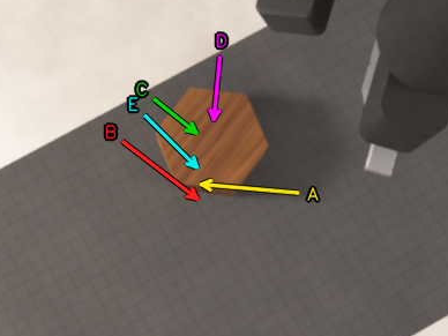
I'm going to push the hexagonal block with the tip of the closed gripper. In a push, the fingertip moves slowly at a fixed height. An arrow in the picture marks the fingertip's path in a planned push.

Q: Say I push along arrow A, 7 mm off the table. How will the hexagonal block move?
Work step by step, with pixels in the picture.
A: The push goes from (297, 192) to (201, 184).
In the picture, it goes mostly left.
The center of mass is at (211, 142).
The push's line passes below the center of mass.
Pushing left, below the center of mass, turns it clockwise.
Answer: It slides, and turns clockwise by about 35° (seen from above).
